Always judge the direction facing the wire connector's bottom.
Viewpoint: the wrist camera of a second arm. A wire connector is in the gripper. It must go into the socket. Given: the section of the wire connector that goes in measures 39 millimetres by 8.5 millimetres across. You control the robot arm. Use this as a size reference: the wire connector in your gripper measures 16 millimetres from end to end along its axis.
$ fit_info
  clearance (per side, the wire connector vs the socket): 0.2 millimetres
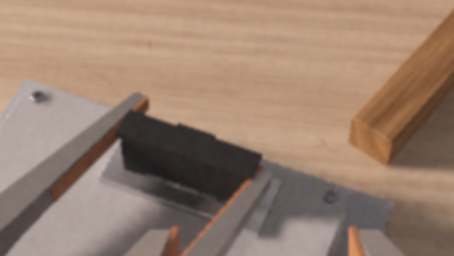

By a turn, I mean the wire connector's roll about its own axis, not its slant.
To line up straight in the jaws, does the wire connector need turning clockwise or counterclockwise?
Counterclockwise
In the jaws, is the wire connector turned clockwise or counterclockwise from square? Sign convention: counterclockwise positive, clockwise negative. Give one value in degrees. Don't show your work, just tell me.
-14
